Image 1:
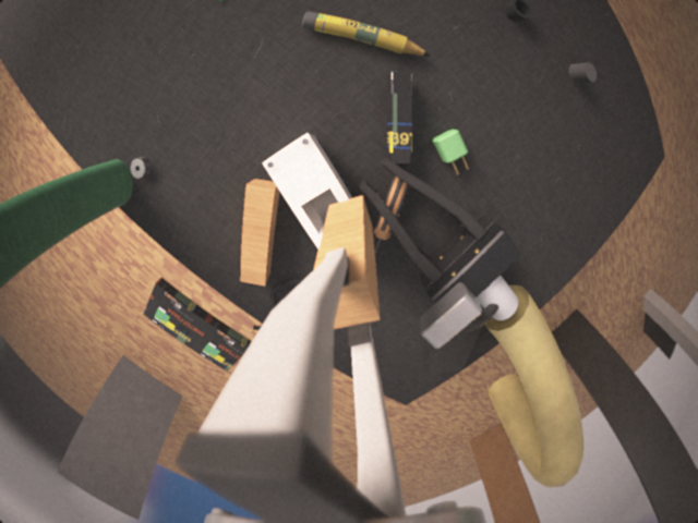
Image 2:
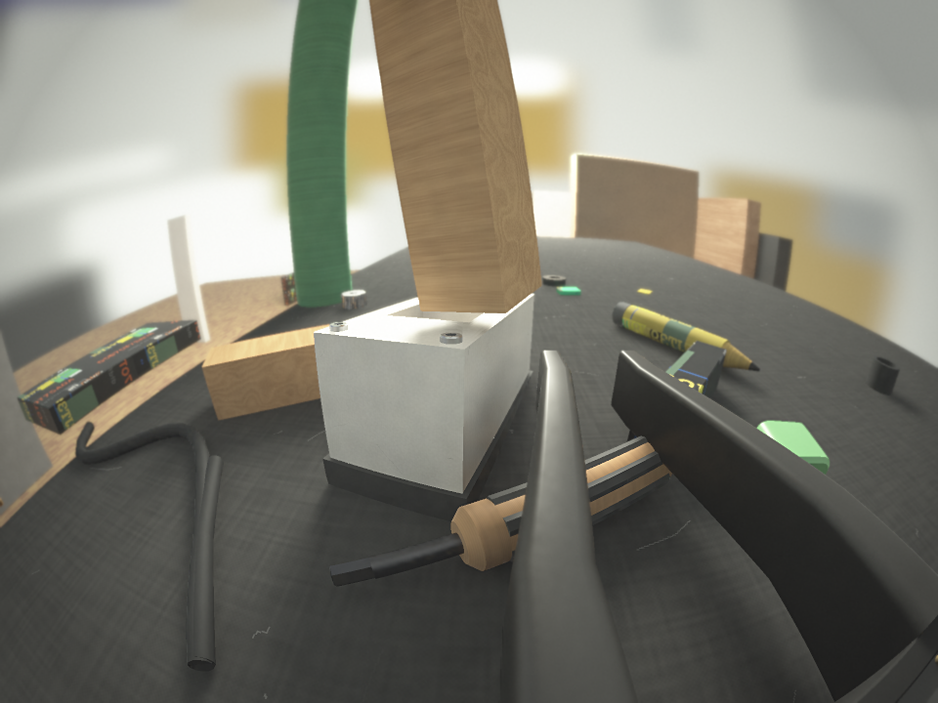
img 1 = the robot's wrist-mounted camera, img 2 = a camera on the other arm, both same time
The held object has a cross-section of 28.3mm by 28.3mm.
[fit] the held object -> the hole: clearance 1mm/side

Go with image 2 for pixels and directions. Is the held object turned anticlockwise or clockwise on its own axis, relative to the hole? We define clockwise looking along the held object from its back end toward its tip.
clockwise

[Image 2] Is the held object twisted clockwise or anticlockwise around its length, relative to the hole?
clockwise

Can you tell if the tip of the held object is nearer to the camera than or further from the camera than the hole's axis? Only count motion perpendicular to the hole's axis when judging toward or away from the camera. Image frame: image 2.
nearer

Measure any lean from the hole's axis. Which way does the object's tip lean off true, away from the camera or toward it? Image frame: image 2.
Away

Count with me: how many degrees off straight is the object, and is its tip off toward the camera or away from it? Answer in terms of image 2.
6 degrees, away from the camera.

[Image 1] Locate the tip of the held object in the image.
(351, 215)

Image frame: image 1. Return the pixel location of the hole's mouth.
(324, 211)

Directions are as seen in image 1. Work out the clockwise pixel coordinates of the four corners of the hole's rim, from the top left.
(300, 205), (330, 187), (348, 217), (318, 234)

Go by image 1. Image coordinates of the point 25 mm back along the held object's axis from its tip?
(350, 229)

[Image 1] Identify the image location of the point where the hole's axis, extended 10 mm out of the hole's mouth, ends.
(323, 214)

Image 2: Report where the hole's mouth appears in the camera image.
(442, 310)

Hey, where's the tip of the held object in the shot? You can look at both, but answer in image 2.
(483, 297)

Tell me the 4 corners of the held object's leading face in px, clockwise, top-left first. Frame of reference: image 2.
(420, 311), (468, 285), (542, 285), (505, 313)

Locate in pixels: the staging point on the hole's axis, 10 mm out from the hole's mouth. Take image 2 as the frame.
(442, 283)

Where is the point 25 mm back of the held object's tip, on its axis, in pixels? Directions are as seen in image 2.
(471, 217)

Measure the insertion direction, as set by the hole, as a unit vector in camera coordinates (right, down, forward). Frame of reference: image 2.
[-0.02, 0.96, 0.29]

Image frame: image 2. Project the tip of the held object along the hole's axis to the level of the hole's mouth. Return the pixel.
(483, 322)

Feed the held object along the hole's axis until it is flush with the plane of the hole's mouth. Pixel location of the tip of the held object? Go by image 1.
(351, 213)

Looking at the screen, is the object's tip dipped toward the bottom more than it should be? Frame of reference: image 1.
No

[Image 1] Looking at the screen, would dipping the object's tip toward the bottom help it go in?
Yes
